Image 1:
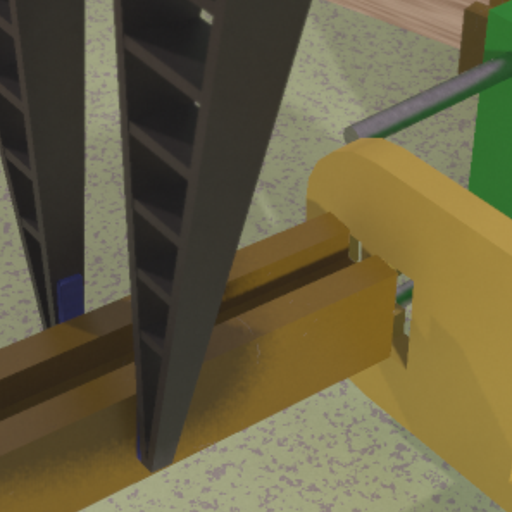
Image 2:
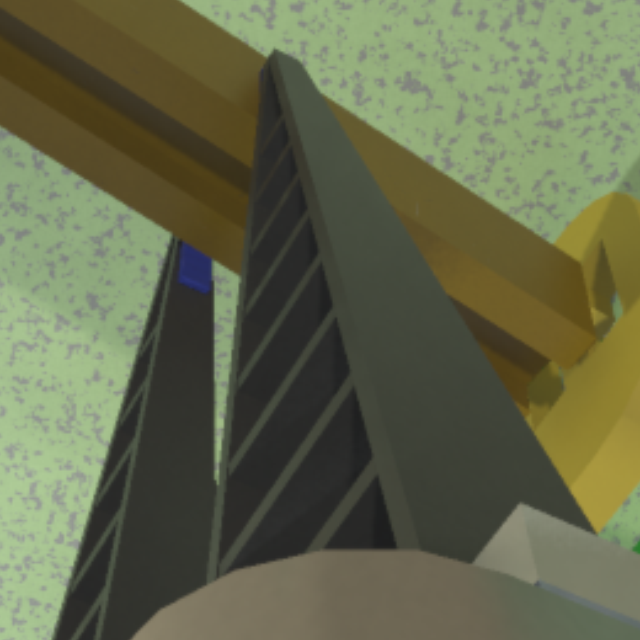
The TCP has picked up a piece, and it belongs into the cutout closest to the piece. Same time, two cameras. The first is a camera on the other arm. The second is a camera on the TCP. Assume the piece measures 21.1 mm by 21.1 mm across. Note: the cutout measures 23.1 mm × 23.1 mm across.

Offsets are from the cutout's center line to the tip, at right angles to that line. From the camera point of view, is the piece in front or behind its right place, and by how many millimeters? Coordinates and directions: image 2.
In front, 5.1 mm
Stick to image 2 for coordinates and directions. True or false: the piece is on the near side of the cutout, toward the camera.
True
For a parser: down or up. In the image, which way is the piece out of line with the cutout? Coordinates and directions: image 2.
down
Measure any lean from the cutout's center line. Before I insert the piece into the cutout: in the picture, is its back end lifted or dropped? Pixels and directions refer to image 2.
Lifted
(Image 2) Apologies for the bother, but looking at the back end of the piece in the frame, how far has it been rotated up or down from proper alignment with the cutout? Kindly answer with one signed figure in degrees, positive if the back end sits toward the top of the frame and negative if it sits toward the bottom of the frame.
+4.7°
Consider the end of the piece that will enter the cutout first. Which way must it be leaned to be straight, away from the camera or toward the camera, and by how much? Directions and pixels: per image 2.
Toward the camera, 2.3°
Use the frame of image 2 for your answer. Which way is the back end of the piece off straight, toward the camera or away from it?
Toward the camera, by 2.3°.
